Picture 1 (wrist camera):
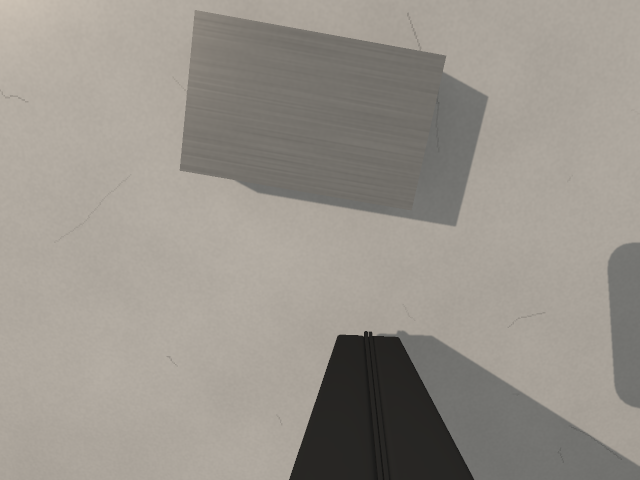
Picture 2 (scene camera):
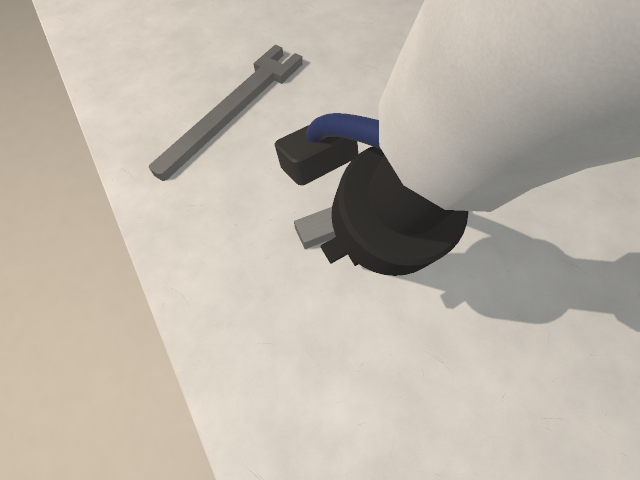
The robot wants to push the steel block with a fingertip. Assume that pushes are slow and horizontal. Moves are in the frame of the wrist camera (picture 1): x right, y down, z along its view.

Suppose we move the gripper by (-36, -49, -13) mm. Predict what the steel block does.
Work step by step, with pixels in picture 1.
The push goes from (365, 353) to (171, 97).
In picture 1, it goes mostly up.
The center of mass is at (309, 114).
The push's line passes left of the center of mass.
Pushing up, left of the center of mass, turns it clockwise.
Answer: It slides, and turns clockwise by about 30° (seen from above).
